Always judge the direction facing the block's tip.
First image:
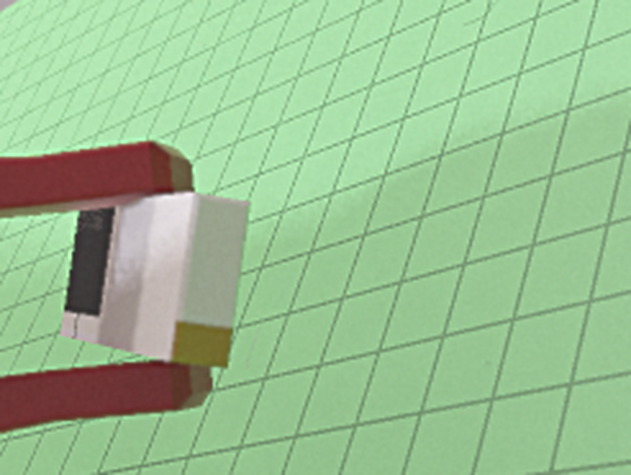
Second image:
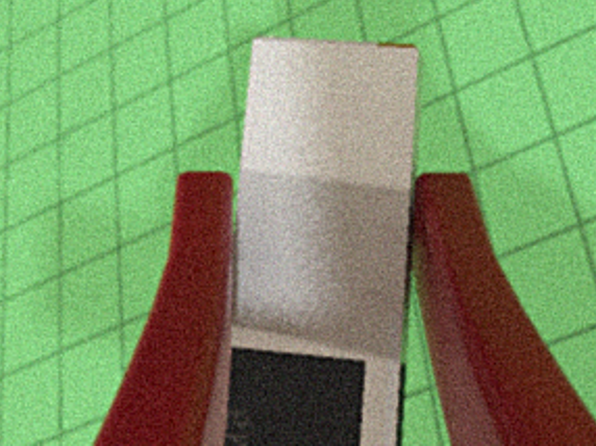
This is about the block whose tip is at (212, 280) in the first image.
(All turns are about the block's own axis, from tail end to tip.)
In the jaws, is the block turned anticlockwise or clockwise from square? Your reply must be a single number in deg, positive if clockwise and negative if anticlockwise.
12
